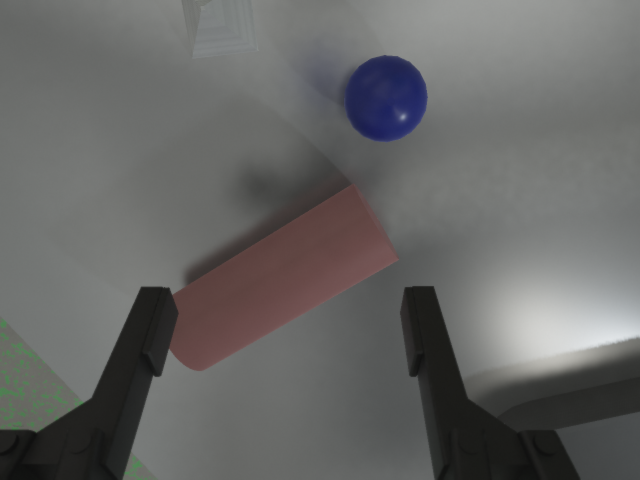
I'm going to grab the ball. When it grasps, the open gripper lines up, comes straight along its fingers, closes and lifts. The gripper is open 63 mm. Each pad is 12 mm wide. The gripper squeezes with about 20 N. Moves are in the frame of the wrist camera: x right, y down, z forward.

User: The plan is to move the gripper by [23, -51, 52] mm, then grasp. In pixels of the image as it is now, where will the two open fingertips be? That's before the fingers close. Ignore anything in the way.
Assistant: [276, 152] and [438, 152]

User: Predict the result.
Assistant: The fingers miss it, and close on air.
